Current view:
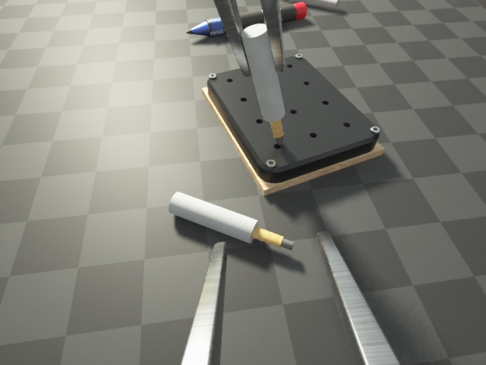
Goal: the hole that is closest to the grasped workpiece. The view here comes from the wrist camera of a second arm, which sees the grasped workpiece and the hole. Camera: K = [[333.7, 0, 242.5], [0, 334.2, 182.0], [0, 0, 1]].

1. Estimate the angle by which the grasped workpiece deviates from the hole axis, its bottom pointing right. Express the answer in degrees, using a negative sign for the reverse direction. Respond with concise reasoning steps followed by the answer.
Bottom at (280, 142)
50 mm back along its center line: (262, 63)
If it were straight, that would be at (290, 62)
The difference has a component of 28.5 px left
At about 2.16 px/mm, that's 28.5 / 2.16 = 13.2 mm
Its top leans asin(13.2 / 50) = 15° that way, so its bottom points right
Answer: 15
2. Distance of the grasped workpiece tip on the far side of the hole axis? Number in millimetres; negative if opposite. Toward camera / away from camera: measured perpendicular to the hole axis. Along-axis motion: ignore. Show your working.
Bottom at (280, 142), hole at (277, 146)
Gap along the axis ≈ 1.2 mm
Pushed straight in, it lands at (280, 143)
Its miss has a component of 2.7 px away from the camera
Scale that way ≈ 1.2 px/mm
Offset = 2.7 / 1.2 = 2.3 mm
Answer: 2.3
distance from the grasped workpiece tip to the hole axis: 2.7 mm
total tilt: 15°
